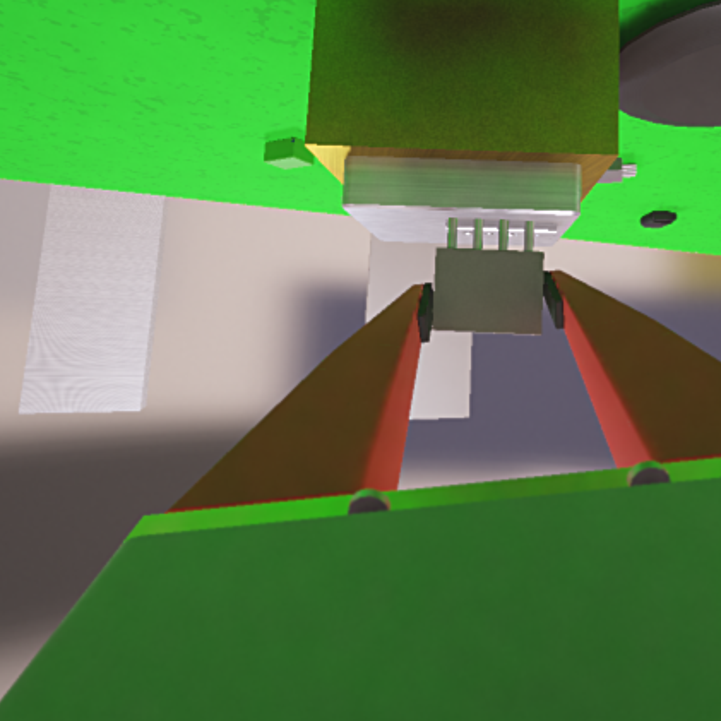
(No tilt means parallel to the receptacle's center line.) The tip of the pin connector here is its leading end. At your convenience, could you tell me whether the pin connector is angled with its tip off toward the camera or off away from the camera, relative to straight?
Toward

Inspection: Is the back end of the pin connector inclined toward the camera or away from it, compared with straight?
The back end is inclined 3° away from the camera.

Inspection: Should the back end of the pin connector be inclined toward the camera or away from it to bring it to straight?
The back end should be inclined 3° toward the camera.

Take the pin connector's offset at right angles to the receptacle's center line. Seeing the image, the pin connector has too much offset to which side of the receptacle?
The left

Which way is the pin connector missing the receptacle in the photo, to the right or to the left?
It's missing it to the left.

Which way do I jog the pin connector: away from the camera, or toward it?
away

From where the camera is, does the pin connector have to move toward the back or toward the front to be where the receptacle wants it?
back

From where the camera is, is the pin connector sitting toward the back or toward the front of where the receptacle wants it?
front
